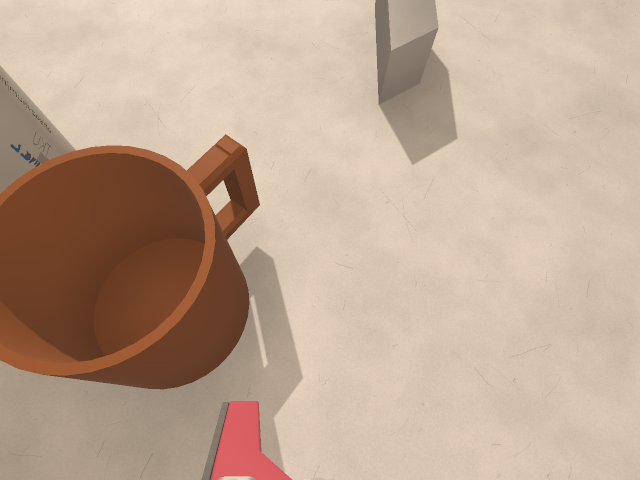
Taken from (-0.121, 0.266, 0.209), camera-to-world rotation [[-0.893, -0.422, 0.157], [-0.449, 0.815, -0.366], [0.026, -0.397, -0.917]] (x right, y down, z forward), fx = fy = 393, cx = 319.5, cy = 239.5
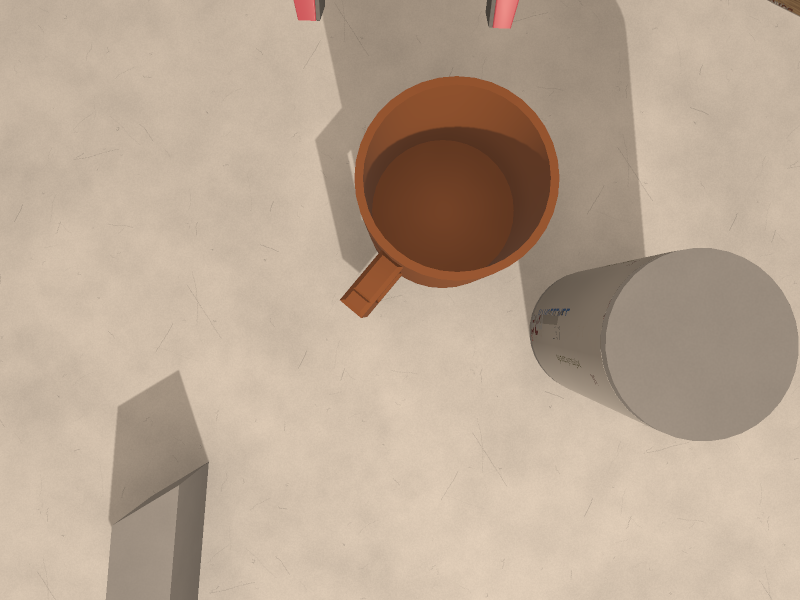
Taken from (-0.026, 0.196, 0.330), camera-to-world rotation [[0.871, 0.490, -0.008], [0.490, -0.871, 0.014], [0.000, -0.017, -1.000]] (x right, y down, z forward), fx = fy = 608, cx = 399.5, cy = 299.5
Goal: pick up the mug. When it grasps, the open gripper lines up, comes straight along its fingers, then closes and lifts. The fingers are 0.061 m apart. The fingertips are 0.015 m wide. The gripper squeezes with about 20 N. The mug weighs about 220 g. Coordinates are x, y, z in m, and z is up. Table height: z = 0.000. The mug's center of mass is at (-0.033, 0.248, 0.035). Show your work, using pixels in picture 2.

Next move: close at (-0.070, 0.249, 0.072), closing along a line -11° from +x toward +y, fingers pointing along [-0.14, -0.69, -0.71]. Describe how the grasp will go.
Open fingertips: (315, 105) and (424, 197)
Their height above the table: 0.072 m
Way in: clear.
The fingers overlap it by 0.025 m from their tips.
Width at the pads: 0.006 m
Once gripped, the pads press on it about 5° from head-on.
Weight: about 220 g
Center of mass: (439, 209)
The pads can hold that.
Answer: It's held firmly, and lifts cleanly.
